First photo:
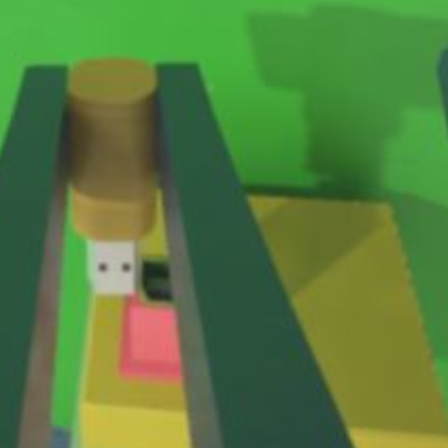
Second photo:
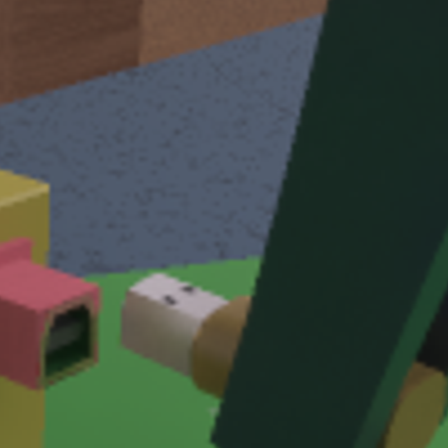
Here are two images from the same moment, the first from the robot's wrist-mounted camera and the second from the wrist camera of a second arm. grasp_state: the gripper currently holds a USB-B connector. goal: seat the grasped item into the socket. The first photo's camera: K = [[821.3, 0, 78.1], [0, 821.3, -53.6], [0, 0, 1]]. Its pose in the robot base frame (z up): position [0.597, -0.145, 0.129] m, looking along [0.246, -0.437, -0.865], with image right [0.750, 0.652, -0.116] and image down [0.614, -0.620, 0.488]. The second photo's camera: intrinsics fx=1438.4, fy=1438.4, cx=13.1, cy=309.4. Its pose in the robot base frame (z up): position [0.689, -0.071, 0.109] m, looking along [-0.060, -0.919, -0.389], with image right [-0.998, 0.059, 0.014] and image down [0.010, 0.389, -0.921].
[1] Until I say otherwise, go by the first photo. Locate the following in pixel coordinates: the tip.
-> (114, 275)

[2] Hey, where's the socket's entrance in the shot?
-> (167, 281)

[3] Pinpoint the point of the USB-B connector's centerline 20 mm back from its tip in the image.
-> (113, 175)

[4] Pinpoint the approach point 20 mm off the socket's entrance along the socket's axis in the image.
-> (169, 190)

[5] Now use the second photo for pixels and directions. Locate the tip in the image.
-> (140, 306)

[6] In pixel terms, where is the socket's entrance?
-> (69, 338)

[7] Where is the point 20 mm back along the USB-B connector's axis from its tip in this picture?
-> (279, 365)

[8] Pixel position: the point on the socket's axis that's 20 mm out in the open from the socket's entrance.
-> (205, 391)

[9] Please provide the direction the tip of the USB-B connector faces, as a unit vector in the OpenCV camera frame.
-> [-0.72, -0.33, 0.61]

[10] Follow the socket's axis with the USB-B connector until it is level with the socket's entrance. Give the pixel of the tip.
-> (114, 297)

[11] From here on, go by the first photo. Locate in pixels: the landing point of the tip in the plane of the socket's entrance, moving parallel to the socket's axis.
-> (114, 293)

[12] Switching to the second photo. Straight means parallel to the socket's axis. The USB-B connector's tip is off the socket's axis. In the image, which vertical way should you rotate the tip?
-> Down

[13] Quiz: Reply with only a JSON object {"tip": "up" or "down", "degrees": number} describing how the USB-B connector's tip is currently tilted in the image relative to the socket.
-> {"tip": "up", "degrees": 2.9}

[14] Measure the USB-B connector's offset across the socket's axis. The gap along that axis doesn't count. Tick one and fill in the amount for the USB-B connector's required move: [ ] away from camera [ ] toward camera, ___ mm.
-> Toward camera, 5.7 mm

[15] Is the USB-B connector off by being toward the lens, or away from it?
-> Away from the lens, 5.7 mm.

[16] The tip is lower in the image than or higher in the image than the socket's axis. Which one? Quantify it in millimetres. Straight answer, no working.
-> Higher, 6.5 mm

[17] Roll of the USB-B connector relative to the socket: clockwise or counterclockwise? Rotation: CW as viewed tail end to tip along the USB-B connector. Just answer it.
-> Counterclockwise

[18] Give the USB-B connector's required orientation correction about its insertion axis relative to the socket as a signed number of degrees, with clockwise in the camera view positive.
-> 5.5°
